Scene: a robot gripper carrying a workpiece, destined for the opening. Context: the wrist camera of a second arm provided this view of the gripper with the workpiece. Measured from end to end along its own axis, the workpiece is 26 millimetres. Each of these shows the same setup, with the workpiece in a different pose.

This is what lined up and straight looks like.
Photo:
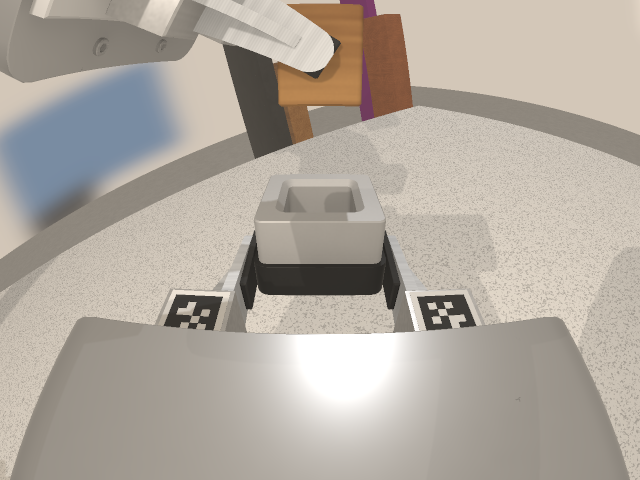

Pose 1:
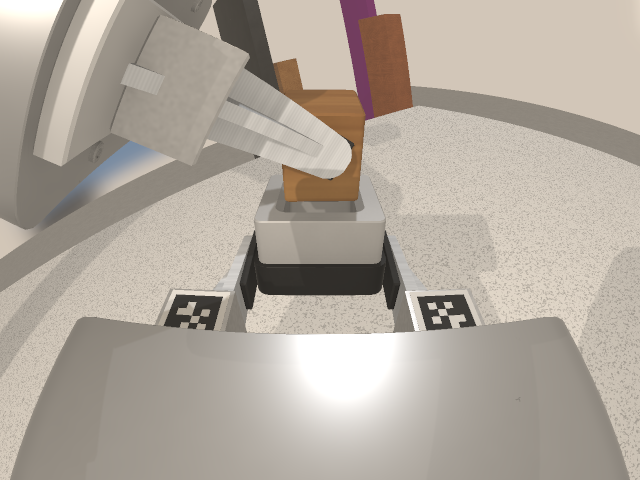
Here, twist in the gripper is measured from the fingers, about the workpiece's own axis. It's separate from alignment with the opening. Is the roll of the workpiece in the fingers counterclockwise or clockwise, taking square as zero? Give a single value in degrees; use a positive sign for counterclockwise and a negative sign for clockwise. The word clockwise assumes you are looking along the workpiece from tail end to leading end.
-13
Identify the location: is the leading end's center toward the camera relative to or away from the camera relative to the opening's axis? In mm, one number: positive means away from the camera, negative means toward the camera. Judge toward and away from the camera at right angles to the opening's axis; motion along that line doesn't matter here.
0.0
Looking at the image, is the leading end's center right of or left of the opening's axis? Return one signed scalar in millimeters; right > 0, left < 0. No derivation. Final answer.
0.2
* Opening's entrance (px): [319, 193]
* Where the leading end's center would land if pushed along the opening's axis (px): [320, 193]
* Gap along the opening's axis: 3.8 mm

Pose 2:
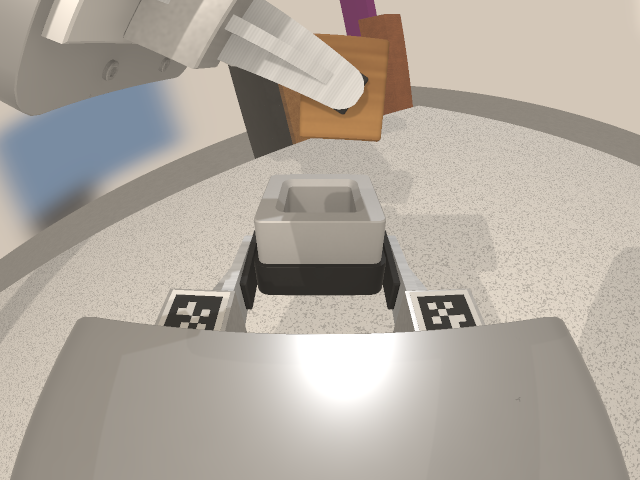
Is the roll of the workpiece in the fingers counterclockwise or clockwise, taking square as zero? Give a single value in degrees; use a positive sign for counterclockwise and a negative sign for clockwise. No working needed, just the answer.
-3
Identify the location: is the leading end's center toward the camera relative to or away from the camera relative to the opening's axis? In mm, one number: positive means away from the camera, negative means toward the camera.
-1.9
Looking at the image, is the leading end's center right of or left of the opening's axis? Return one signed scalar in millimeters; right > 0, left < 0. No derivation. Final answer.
4.8
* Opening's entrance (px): [319, 193]
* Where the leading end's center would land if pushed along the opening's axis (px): [335, 196]
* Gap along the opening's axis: 19.5 mm

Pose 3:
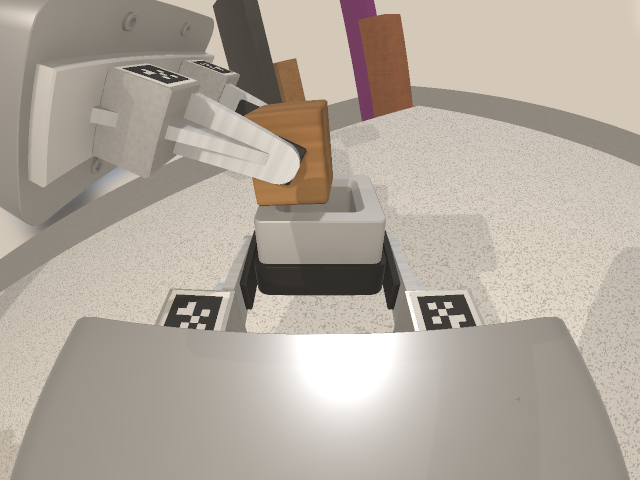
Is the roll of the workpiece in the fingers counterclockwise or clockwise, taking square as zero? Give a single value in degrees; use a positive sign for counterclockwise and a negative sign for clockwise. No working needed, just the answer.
-7
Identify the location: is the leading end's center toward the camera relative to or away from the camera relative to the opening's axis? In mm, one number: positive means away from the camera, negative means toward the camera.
-0.1
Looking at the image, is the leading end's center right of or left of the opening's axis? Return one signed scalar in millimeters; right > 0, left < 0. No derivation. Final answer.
-6.7
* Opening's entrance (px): [319, 193]
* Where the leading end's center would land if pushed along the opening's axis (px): [297, 194]
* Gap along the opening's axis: 1.1 mm

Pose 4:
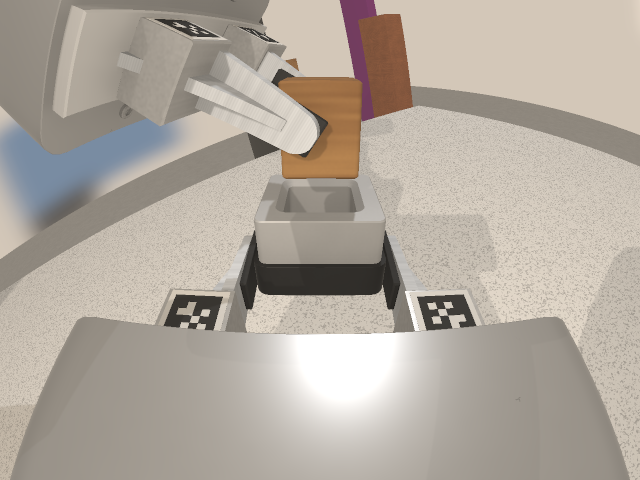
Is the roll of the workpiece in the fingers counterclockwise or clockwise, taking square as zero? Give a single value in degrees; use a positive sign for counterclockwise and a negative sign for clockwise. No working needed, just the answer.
13
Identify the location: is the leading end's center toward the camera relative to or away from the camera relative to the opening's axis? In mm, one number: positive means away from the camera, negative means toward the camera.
-0.2
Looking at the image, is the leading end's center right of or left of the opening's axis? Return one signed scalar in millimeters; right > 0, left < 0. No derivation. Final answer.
0.1
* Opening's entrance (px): [319, 193]
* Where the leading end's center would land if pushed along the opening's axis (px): [320, 193]
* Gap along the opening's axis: 8.7 mm

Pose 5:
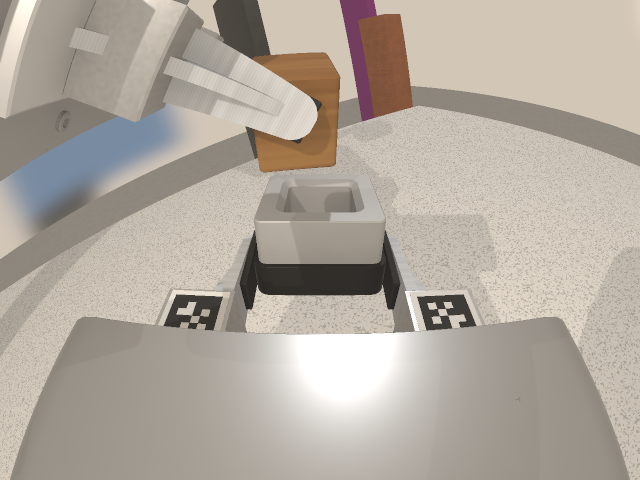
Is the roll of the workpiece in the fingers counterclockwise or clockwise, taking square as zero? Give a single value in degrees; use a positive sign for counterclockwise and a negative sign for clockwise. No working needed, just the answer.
-4
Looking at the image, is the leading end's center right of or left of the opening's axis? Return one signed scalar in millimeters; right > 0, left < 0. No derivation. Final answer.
-7.0
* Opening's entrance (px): [319, 193]
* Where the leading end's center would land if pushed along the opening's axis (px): [296, 193]
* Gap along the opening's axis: 14.0 mm

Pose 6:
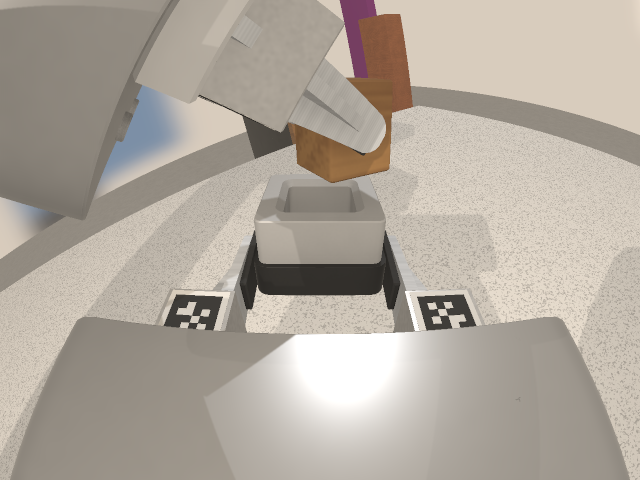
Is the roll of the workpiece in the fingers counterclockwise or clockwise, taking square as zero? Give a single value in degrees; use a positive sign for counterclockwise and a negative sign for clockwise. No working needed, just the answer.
0
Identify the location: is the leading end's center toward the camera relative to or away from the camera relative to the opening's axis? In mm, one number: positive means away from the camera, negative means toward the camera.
-0.1
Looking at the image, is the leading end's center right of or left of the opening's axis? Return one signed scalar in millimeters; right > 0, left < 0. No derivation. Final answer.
6.5
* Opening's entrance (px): [319, 193]
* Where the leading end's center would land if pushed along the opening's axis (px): [341, 194]
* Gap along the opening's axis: 8.7 mm

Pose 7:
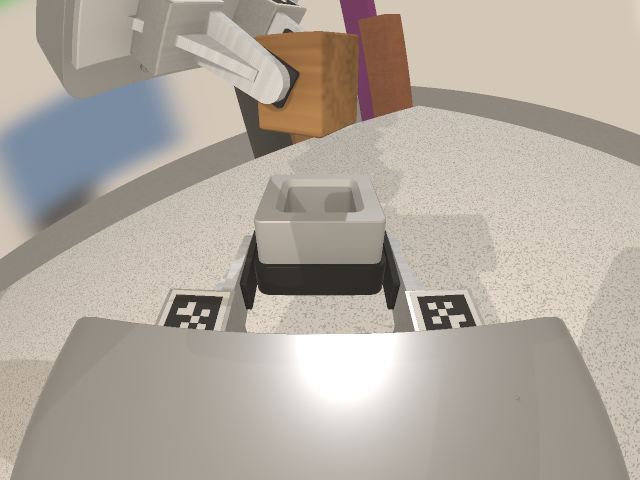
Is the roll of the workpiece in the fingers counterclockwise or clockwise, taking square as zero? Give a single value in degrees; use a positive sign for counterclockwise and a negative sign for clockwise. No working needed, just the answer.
0
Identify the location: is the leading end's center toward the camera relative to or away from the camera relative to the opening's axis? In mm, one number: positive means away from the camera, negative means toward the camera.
0.1
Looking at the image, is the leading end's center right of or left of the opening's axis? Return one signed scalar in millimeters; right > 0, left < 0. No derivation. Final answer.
-3.0
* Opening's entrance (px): [319, 193]
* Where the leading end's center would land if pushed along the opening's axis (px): [310, 193]
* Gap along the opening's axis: 21.1 mm
